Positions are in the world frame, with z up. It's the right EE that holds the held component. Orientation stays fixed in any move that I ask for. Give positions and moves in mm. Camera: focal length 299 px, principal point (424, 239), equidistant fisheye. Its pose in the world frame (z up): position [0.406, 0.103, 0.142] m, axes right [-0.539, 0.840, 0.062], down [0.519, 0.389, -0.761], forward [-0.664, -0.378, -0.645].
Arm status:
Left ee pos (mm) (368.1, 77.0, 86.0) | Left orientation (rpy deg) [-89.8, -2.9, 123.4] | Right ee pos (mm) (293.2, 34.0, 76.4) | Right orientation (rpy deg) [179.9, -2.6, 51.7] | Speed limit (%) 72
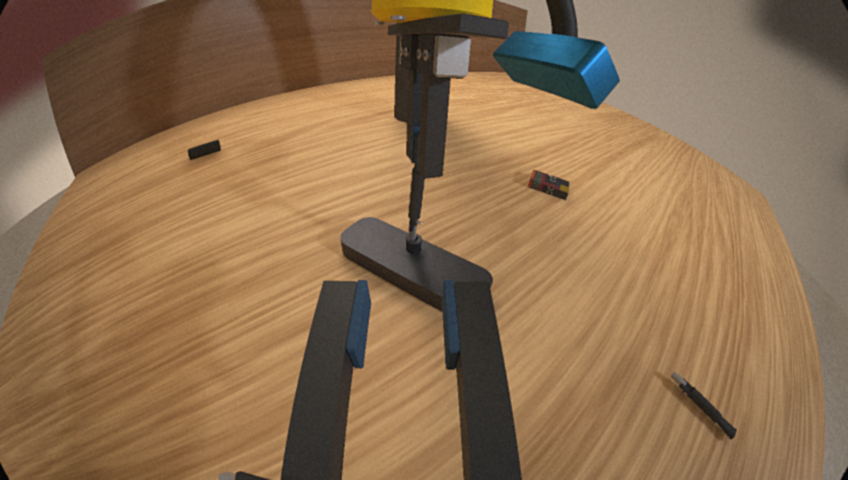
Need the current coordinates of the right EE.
(293.2, 34.0, 76.4)

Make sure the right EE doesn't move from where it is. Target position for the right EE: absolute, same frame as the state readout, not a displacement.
(293.2, 34.0, 76.4)
